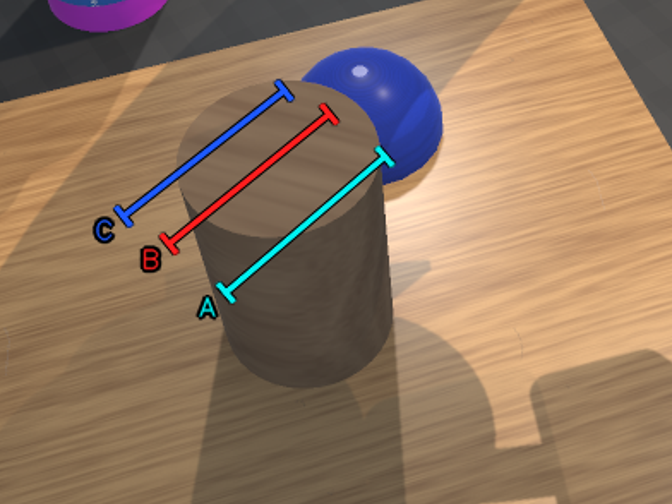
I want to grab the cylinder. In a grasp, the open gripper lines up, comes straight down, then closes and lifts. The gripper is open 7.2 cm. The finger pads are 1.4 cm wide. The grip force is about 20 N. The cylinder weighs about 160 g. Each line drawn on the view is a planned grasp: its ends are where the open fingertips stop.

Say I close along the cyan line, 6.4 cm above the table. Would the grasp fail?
No.
